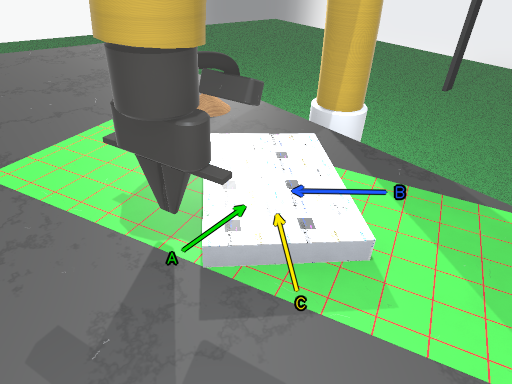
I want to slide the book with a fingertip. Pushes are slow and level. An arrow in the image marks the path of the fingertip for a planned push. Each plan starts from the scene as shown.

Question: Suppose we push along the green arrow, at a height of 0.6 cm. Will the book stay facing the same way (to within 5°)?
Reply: No

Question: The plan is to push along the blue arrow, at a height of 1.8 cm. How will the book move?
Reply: It slides, and turns clockwise by about 10° (seen from above).
